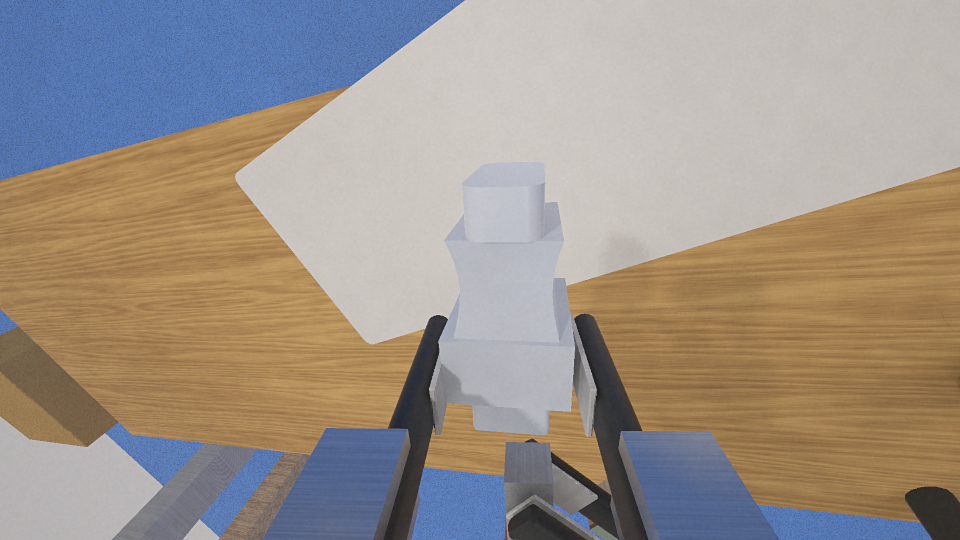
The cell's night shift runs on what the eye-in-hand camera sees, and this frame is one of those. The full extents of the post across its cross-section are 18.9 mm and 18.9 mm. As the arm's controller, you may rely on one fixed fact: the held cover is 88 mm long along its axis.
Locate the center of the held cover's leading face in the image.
[513, 405]

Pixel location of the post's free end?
[528, 461]

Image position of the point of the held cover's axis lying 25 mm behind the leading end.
[511, 351]

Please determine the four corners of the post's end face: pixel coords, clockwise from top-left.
[505, 441], [549, 443], [553, 484], [503, 482]

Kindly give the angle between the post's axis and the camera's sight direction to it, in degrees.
39.7

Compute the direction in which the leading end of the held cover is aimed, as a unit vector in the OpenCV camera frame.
[0.04, 0.92, 0.40]

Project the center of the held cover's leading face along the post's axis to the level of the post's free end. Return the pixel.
[515, 456]

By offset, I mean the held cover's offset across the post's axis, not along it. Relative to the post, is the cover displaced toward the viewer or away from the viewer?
Away from the viewer

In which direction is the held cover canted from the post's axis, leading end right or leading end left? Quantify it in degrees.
1.1° left

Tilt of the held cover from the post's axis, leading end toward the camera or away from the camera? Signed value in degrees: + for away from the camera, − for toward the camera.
+1.2

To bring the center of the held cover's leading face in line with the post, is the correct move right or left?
Right

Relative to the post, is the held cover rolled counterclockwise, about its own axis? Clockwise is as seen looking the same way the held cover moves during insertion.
No

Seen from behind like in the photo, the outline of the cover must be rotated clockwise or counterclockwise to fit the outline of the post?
counterclockwise

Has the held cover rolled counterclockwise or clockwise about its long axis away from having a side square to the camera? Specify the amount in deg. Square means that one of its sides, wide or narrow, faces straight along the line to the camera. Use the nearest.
4.9° clockwise

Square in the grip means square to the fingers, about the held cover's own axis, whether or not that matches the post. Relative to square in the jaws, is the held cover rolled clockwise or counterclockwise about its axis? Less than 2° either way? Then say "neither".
Clockwise
